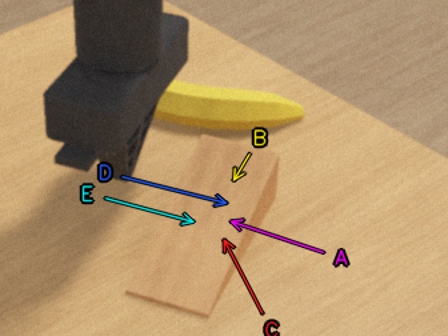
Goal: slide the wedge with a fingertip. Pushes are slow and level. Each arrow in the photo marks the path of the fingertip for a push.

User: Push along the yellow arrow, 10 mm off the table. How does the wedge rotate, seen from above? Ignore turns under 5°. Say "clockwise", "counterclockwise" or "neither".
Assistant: neither
